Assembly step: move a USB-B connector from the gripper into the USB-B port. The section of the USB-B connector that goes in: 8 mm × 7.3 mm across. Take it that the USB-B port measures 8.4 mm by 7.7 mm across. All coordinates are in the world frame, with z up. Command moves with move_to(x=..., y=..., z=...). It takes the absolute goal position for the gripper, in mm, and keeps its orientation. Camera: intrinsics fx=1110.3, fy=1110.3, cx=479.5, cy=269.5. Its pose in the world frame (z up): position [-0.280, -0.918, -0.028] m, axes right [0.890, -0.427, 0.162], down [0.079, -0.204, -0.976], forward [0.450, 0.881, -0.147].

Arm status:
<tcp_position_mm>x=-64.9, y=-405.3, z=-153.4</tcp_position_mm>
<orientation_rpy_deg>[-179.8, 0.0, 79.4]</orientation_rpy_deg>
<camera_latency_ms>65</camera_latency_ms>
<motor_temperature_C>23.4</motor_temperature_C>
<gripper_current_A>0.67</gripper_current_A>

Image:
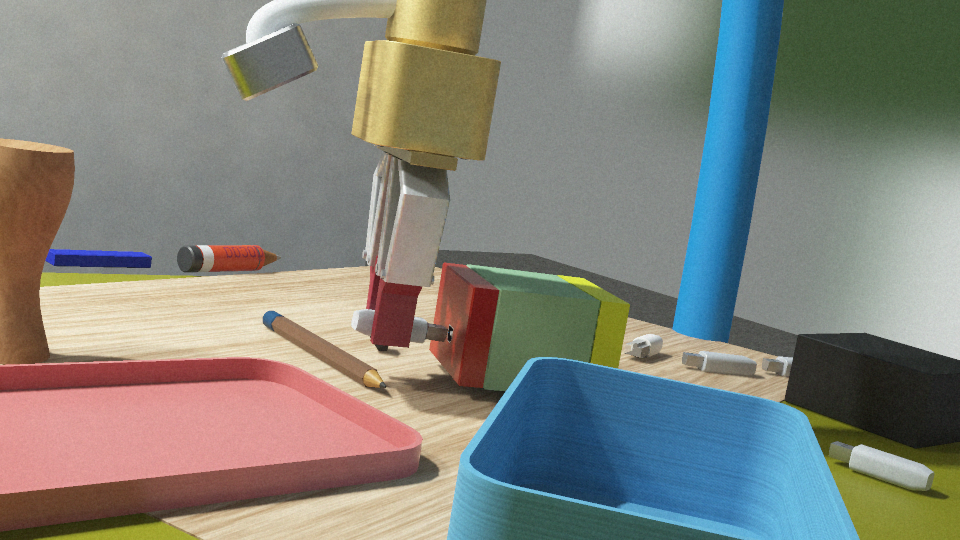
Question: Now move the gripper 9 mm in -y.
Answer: move_to(x=-64.9, y=-414.3, z=-153.4)
